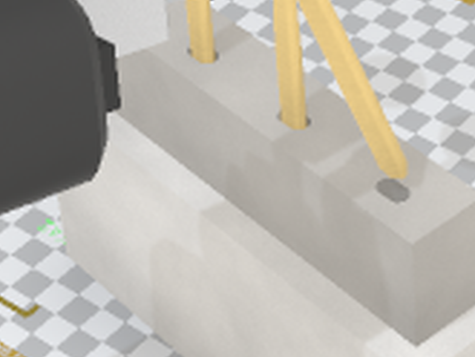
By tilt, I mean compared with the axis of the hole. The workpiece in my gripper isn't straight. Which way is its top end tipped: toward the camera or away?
Away from the camera.
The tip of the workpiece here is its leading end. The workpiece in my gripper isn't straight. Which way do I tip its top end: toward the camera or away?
Toward the camera.
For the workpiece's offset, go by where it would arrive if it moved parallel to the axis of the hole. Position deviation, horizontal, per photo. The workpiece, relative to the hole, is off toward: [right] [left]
Right
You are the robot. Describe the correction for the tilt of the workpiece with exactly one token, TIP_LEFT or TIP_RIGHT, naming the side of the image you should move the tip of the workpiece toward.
TIP_LEFT
